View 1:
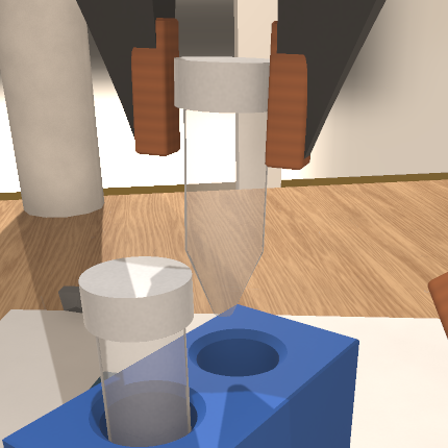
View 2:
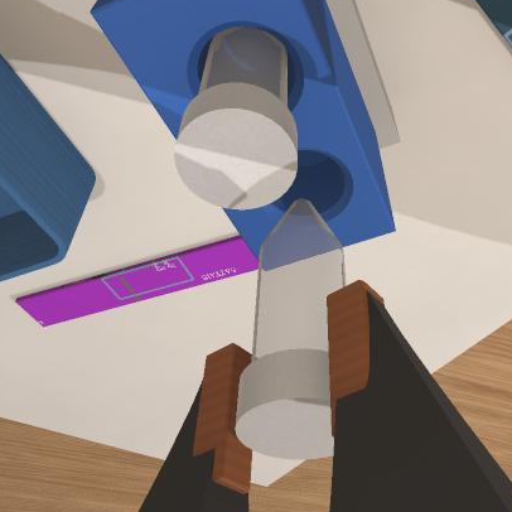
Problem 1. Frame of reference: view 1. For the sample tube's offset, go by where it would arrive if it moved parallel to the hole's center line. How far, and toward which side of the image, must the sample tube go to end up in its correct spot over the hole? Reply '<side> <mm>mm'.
right 3.5mm

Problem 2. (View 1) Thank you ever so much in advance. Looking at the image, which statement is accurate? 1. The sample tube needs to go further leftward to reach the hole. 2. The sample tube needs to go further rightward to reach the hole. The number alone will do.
2

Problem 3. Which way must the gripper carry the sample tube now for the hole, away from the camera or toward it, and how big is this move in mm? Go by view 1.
Away from the camera, 3.0 mm.

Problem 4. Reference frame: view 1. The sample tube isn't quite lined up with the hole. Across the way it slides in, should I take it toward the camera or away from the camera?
away

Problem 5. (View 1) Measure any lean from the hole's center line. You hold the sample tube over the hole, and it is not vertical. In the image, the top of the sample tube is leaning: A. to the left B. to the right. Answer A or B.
B

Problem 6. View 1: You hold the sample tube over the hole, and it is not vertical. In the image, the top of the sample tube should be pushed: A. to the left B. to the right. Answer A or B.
A
